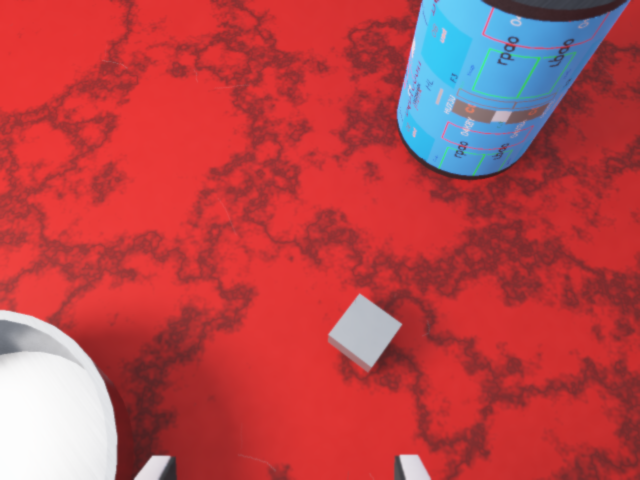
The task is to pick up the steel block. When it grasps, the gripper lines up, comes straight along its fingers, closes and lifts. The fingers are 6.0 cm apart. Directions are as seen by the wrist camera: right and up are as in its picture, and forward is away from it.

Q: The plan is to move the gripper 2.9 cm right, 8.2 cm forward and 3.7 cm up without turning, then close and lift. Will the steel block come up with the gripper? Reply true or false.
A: false

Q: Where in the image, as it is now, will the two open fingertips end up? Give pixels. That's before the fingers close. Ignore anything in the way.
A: (297, 303) and (431, 303)

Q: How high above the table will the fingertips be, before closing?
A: 1.5 cm

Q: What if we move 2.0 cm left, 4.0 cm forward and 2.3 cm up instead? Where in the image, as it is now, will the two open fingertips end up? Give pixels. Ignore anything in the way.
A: (155, 359) and (322, 358)

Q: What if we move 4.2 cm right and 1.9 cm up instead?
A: (330, 409) and (546, 408)
